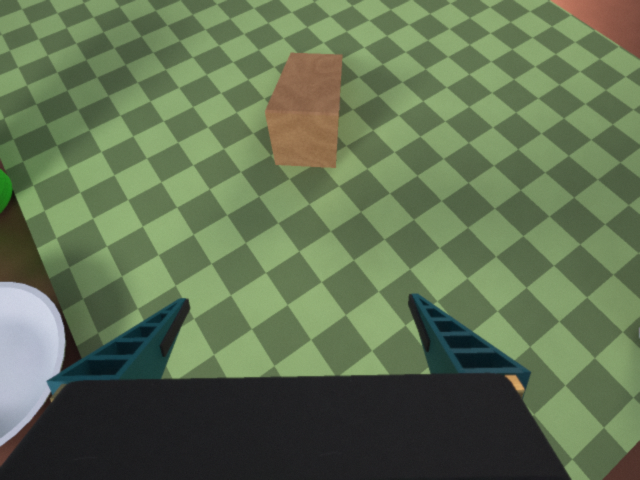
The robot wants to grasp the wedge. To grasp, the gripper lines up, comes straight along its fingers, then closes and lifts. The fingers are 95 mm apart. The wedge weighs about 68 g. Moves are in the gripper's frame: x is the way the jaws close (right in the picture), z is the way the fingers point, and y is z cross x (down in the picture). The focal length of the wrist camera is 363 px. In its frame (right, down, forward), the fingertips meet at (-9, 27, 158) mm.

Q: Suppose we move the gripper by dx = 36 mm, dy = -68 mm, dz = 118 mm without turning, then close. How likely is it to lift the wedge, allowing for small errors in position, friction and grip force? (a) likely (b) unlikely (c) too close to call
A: b

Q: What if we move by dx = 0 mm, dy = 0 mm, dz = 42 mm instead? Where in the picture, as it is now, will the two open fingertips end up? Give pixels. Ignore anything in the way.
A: (214, 257) and (390, 254)

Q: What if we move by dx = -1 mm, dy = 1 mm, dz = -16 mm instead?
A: (173, 329) and (413, 325)

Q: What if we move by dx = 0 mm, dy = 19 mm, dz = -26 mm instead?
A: (177, 382) and (419, 378)

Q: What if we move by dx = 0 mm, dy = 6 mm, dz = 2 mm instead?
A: (193, 312) and (406, 308)

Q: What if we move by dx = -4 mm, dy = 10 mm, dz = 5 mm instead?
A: (187, 315) and (394, 311)

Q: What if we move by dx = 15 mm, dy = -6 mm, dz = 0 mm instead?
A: (223, 291) and (445, 287)

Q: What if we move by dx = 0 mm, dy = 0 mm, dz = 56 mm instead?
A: (220, 246) and (386, 242)
